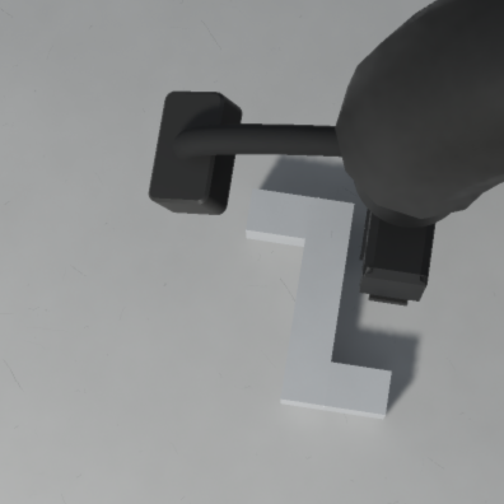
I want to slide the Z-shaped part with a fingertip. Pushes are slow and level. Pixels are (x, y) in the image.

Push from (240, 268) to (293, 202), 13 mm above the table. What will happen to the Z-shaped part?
It slides, and turns clockwise by about 20° (seen from above).

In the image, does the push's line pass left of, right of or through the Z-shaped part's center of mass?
Left of it

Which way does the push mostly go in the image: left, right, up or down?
up
